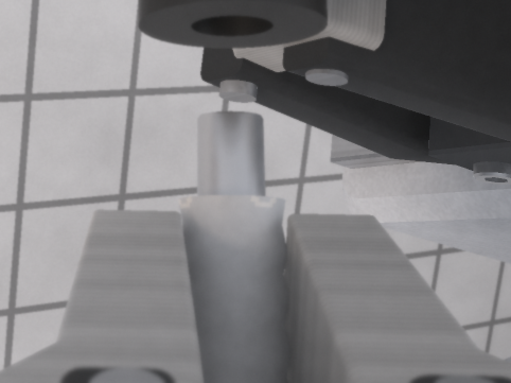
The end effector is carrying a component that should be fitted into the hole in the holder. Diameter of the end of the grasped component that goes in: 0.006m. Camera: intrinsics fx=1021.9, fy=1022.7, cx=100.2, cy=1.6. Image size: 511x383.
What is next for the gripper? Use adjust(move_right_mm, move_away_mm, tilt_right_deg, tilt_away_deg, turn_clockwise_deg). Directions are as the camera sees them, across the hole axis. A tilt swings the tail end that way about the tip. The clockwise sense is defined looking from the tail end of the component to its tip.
adjust(0.3, -9.3, 0, 0, 0)

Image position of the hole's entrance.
(231, 26)

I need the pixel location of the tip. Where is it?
(230, 116)

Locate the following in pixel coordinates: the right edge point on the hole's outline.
(273, 25)

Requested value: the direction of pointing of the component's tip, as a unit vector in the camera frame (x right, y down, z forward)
[0.02, -0.96, 0.28]

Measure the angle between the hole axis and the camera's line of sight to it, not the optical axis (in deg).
75°

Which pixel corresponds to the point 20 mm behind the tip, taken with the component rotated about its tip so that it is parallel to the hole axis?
(233, 348)

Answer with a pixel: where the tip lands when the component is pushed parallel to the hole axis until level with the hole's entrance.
(229, 51)

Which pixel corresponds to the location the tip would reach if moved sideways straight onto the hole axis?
(233, 97)
